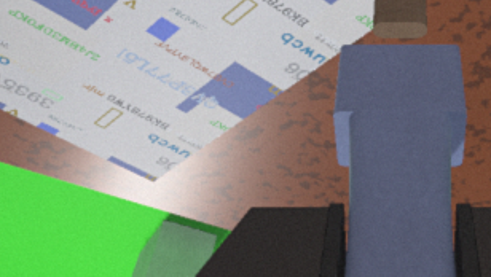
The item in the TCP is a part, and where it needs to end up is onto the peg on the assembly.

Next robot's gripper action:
It's lined up and straight, so push it straight on.
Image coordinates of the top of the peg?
(400,30)
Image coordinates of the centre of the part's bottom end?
(400,70)
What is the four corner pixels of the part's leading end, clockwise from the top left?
(340,42), (459,42), (455,96), (344,96)
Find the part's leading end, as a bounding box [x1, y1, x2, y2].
[340, 42, 459, 96]
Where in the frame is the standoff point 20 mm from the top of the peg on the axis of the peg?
(399,169)
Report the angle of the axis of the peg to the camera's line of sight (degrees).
46
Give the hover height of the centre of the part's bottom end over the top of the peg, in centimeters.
0.67
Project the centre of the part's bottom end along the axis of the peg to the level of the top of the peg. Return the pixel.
(400,30)
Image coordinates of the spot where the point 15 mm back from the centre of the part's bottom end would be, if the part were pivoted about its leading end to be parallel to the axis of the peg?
(399,184)
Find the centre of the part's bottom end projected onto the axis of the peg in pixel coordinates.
(399,70)
